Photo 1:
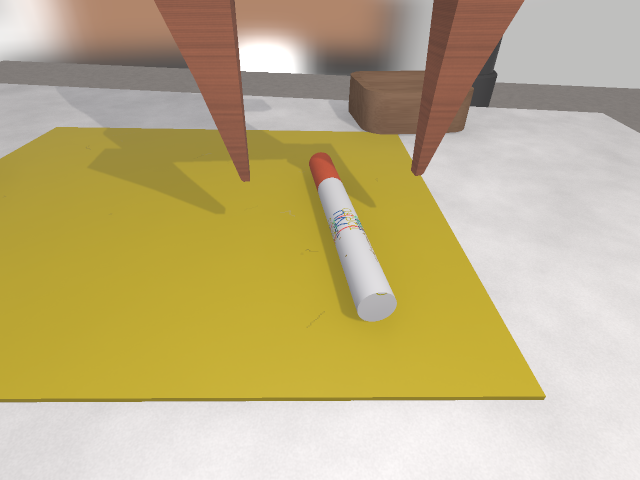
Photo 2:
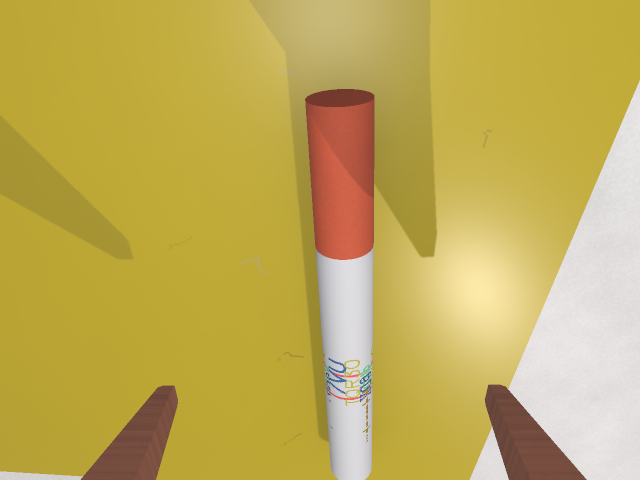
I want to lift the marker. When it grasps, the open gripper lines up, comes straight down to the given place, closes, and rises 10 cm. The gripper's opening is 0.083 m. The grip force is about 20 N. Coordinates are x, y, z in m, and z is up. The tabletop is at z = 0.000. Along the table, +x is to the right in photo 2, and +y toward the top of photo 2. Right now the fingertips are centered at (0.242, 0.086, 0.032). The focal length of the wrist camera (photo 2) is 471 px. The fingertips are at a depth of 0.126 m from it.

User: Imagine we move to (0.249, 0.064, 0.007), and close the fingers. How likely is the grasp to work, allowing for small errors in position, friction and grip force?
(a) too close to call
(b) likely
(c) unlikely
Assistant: b

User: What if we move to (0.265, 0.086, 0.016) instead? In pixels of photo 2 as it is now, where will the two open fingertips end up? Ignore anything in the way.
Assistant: (268, 350) and (548, 349)

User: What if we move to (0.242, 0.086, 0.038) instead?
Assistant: (169, 412) and (493, 411)
